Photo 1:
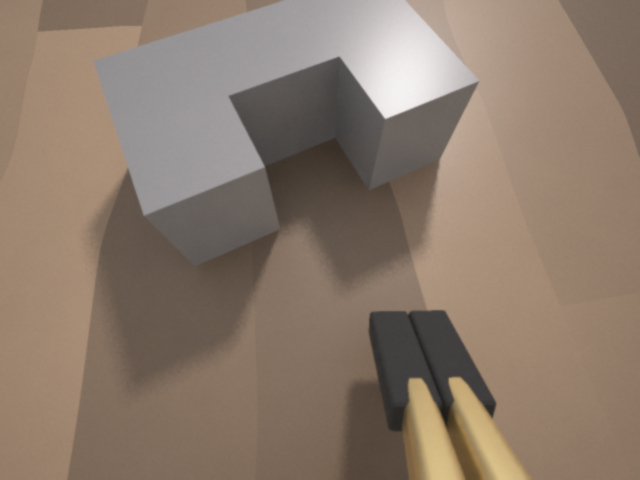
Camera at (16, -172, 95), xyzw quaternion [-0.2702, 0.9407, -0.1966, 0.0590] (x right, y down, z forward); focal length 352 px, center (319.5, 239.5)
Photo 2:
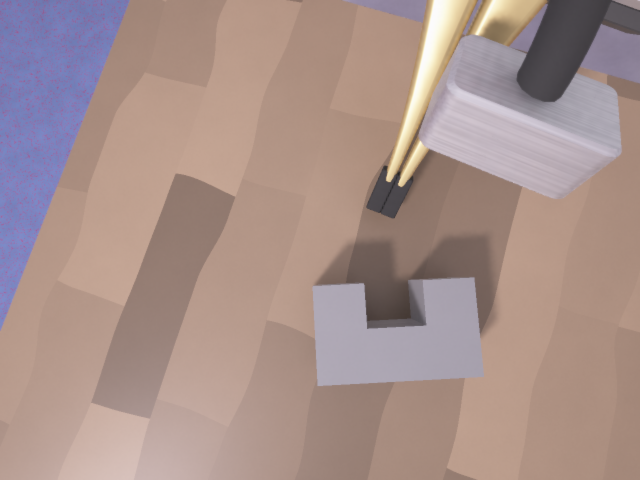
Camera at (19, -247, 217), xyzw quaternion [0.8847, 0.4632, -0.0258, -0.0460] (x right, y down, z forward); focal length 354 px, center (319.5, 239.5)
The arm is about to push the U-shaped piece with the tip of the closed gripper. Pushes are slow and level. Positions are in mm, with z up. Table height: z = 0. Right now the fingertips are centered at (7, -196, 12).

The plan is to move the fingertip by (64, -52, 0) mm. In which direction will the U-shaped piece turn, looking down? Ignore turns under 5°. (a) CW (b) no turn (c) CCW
c

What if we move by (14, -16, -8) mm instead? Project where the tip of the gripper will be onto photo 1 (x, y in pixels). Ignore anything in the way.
(379, 251)
